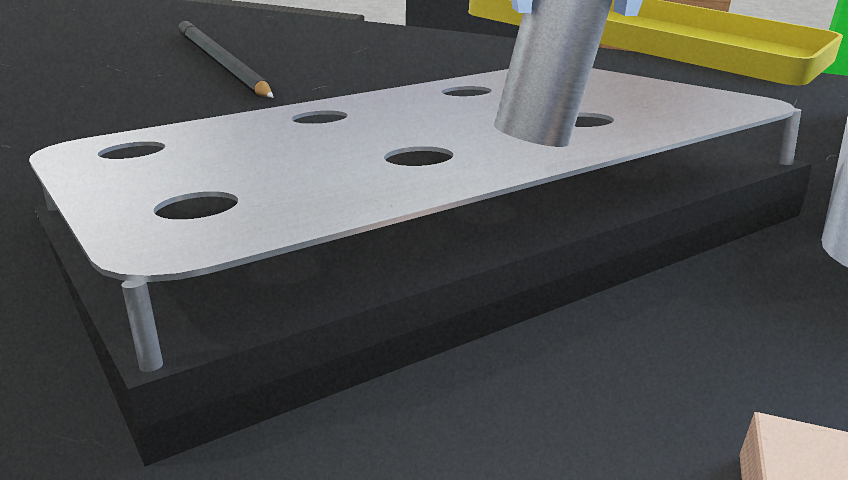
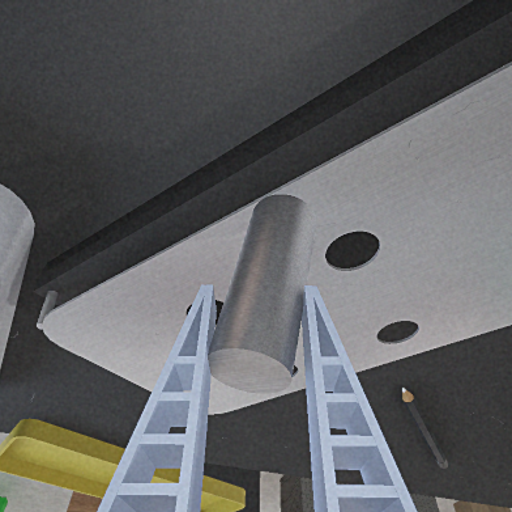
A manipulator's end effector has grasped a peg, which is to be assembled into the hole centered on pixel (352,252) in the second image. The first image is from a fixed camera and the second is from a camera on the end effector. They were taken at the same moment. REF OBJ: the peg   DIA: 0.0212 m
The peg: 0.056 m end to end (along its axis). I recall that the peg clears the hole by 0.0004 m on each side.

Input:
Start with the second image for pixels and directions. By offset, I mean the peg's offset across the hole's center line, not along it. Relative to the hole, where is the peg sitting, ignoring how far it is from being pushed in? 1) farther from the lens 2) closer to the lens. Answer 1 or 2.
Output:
2
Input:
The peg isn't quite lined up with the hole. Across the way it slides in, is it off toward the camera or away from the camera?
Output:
toward
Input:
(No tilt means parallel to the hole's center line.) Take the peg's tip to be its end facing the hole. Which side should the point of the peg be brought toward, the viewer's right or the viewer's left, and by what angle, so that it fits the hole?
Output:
The viewer's left, 14°
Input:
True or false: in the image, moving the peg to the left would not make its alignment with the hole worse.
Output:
False
